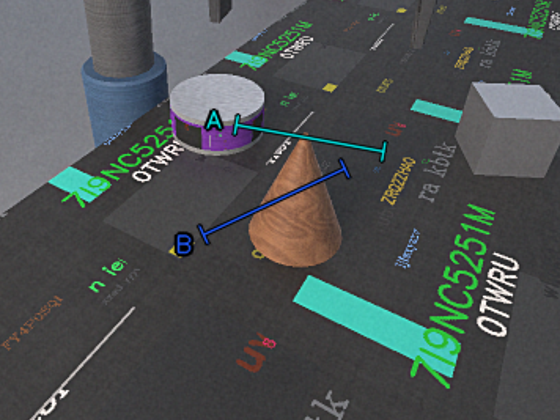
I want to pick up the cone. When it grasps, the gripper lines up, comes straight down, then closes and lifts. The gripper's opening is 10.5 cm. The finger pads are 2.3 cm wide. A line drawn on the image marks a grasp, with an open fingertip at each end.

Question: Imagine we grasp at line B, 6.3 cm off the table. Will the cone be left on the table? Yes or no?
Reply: Yes
